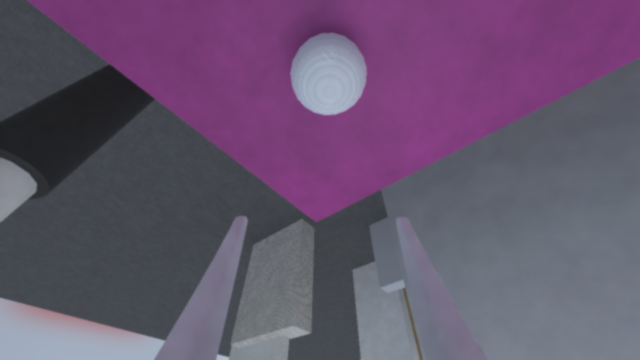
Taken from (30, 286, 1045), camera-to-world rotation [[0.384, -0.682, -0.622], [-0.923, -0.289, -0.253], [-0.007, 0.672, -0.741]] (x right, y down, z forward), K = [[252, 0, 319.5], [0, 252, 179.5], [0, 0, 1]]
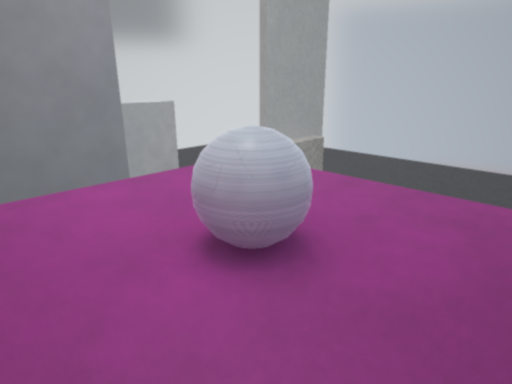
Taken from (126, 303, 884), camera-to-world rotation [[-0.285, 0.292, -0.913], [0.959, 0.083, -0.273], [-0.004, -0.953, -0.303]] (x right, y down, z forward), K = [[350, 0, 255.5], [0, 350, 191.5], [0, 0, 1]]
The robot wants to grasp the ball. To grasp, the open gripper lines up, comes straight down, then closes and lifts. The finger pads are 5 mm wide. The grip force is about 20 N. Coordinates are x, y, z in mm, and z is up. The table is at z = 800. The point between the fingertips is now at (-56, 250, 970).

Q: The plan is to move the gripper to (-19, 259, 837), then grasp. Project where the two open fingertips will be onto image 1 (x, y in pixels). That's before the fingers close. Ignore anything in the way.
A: (284, 49) and (376, 49)

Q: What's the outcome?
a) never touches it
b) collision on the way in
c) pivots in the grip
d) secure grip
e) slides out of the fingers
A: e
